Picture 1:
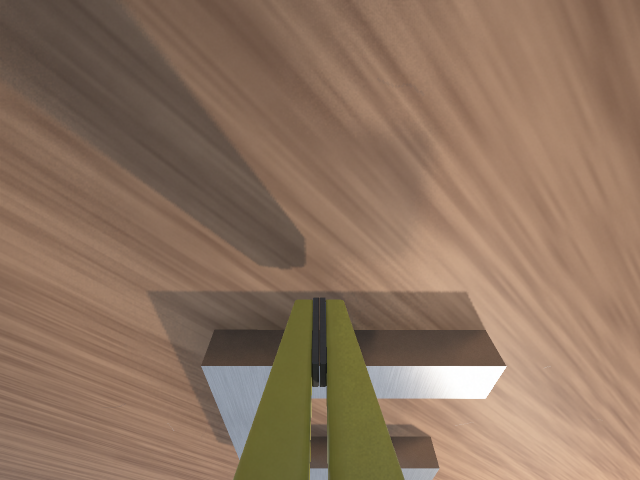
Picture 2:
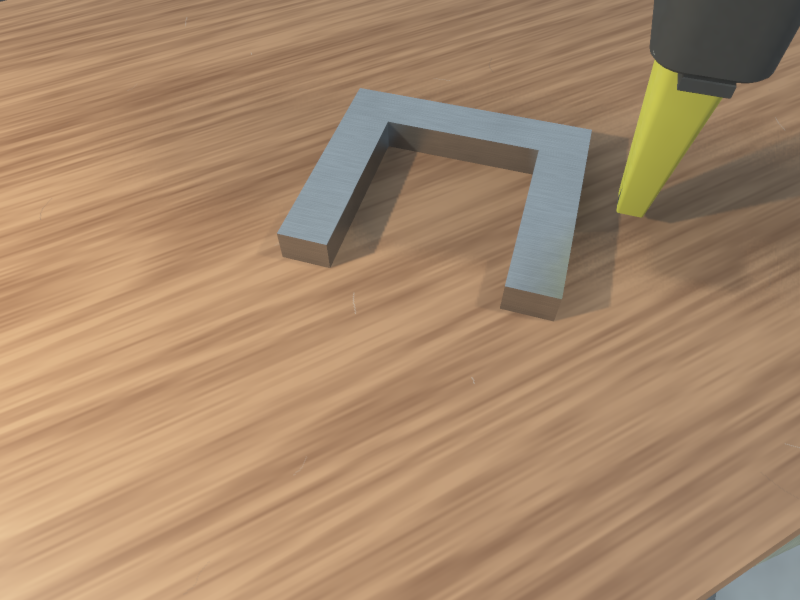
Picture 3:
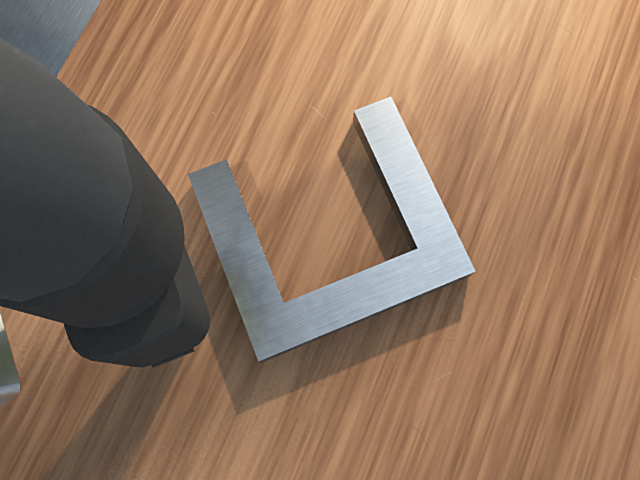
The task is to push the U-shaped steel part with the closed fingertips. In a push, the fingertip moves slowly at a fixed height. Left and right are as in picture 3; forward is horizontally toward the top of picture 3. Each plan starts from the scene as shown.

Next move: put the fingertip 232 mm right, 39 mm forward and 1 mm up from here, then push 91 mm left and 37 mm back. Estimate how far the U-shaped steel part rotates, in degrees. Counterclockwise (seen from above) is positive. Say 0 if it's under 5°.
-17

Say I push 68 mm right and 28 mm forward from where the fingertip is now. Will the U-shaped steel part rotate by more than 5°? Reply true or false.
false

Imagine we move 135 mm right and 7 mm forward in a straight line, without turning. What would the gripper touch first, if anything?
The U-shaped steel part

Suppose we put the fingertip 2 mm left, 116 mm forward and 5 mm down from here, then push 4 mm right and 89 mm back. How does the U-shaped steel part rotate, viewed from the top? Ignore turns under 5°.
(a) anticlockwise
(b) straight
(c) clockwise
a

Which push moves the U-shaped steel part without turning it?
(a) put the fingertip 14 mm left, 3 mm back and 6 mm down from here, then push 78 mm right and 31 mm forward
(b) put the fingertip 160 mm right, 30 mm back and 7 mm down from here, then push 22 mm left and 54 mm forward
(a)

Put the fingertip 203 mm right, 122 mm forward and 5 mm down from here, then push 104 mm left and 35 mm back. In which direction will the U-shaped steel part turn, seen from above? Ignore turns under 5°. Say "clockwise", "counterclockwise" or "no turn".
counterclockwise

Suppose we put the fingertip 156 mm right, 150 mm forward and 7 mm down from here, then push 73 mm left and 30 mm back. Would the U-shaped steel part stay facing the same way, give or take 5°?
No

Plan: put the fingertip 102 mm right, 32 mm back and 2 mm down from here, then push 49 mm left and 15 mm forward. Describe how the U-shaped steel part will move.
It slides, and turns clockwise by about 15° (seen from above).

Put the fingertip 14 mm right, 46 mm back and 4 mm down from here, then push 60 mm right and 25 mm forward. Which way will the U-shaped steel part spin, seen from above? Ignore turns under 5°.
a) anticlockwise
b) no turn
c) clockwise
a

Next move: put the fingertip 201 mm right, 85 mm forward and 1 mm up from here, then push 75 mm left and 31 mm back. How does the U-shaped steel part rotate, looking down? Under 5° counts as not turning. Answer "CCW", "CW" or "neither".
neither

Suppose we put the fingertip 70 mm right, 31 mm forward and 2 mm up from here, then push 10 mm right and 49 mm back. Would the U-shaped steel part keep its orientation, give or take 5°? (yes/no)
no
